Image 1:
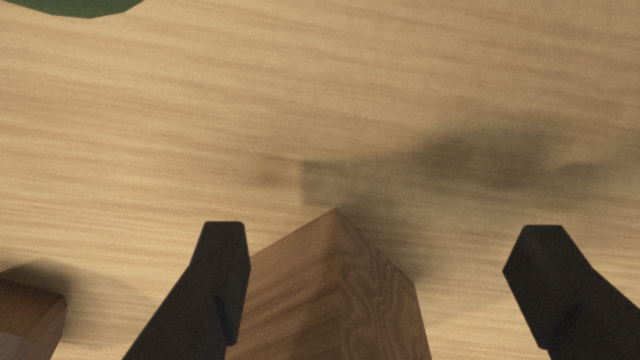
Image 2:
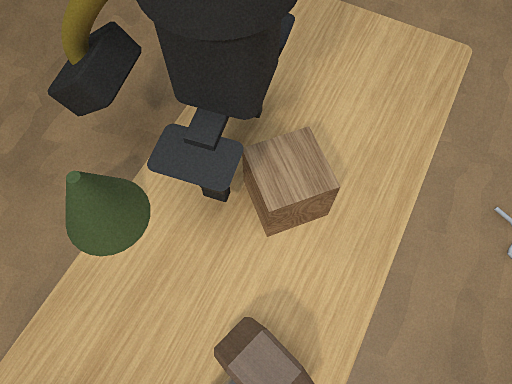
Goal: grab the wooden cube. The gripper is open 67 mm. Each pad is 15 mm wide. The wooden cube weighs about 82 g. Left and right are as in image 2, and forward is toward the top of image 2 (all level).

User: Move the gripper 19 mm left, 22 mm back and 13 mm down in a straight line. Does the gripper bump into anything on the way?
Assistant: No
